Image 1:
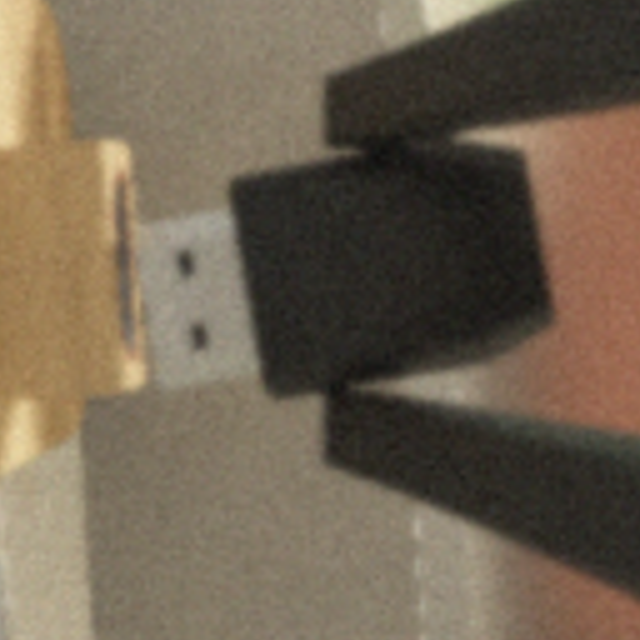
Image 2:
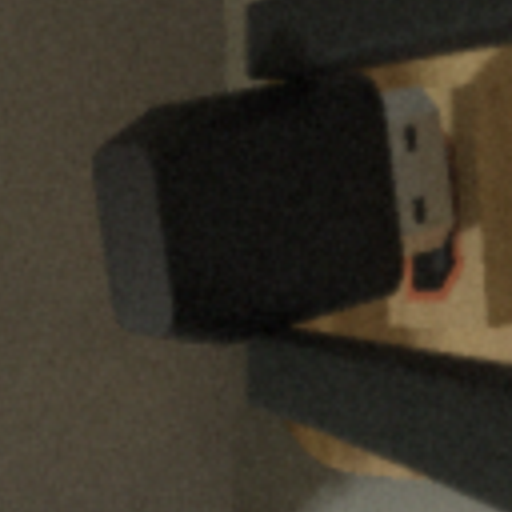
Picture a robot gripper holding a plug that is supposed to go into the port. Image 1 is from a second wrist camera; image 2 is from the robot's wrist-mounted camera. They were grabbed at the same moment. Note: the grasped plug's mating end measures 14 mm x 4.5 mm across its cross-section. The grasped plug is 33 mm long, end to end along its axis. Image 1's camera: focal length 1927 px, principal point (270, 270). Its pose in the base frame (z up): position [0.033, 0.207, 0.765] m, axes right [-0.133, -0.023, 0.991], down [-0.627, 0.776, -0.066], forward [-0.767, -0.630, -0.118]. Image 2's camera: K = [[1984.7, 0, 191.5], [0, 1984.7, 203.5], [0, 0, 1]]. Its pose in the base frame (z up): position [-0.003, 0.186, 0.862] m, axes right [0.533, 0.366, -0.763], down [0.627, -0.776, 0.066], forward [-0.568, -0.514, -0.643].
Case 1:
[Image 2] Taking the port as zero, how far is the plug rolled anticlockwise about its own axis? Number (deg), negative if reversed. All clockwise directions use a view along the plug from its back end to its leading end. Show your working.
Across its leading end, its midline runs from (419, 86) to (439, 245)
Matched to the port, that would run from (418, 86) to (441, 245)
So it's rolled about 2° clockwise
So: -2
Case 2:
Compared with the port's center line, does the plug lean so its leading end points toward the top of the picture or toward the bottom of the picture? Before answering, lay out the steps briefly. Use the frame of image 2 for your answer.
Leading end at (429, 166)
30 mm back along its center line: (165, 231)
If it were straight, that would be at (161, 187)
The difference has a component of 44.7 px toward the bottom of the picture
At about 13.02 px/mm, that's 44.7 / 13.02 = 3.4 mm
Its back end leans asin(3.4 / 30) = 7° that way, so its leading end points toward the top of the picture
So: up
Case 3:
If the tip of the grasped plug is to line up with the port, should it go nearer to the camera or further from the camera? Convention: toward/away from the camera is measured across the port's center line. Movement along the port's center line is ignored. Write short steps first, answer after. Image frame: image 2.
Image 2: leading end at (429, 166), port at (429, 208)
Image 1: leading end at (147, 308), port at (124, 265)
Let g be the gap along the axis, d the offset away from image 2's camera, and s the offset downward in image 2
s ≈ -3.7 mm
In image 2 it looks -0.3 mm out along the axis: 0.68 g + 0.73 d + 0.01 s = -0.3
In image 1 it looks 1.7 mm out along the axis: 0.98 g + 0.19 d - 0.01 s = 1.7
Solving: g = 2.2 mm, d = -2.4 mm
So: further
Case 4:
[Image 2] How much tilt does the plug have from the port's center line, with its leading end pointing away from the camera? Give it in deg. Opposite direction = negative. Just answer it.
-1
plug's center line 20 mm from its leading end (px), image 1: (380, 265)
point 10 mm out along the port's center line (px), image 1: (239, 257)
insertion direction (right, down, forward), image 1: [-0.99, 0.07, 0.12]
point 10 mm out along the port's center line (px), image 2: (348, 216)
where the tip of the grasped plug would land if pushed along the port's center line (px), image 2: (446, 165)
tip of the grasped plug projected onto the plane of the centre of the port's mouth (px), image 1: (122, 310)
